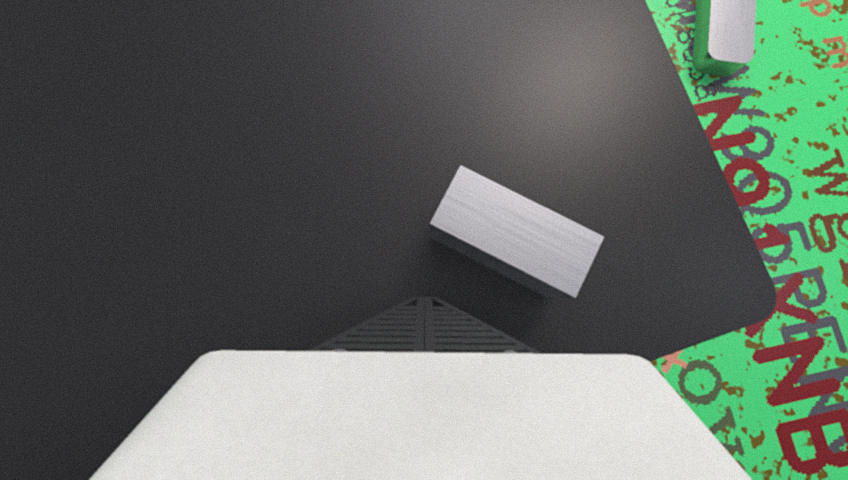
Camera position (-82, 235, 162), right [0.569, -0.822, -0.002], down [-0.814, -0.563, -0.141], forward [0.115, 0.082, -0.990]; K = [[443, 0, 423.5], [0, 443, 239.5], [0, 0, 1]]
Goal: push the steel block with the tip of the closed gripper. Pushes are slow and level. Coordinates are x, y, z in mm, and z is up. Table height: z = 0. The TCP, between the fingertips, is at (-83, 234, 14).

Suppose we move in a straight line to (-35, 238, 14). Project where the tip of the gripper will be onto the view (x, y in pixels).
(495, 182)

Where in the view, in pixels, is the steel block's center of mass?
(508, 236)

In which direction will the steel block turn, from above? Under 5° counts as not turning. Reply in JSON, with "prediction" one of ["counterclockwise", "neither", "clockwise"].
{"prediction": "clockwise"}

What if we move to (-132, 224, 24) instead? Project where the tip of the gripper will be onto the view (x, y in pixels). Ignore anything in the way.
(359, 464)

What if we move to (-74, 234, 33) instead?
(441, 281)

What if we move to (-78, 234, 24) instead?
(433, 292)

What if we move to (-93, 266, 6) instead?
(335, 276)
